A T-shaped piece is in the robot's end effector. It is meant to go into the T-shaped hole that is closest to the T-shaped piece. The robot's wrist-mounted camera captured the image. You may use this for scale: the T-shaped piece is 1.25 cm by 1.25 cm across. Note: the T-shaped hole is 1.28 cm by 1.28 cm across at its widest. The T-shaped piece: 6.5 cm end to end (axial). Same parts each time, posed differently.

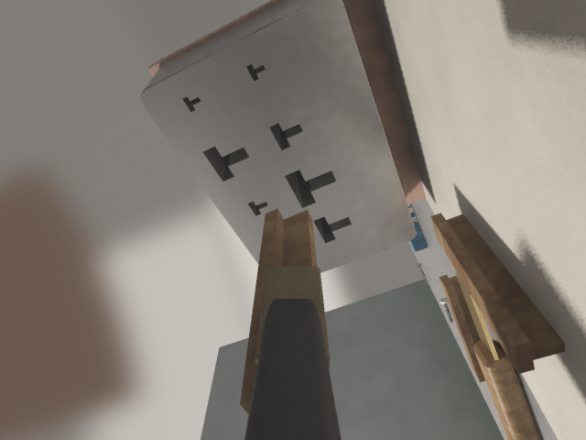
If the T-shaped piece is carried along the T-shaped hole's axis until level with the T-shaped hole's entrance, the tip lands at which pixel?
(283, 134)

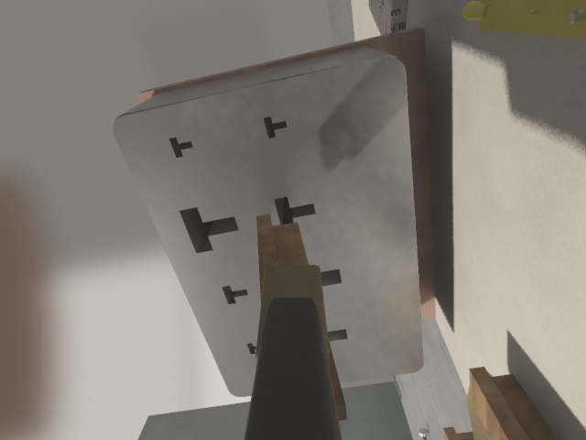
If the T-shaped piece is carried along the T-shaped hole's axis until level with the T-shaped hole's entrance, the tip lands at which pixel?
(279, 215)

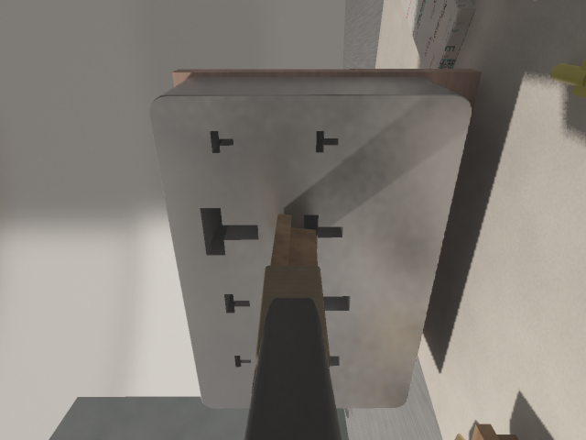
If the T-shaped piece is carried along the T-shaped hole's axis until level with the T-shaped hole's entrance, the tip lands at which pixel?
(295, 231)
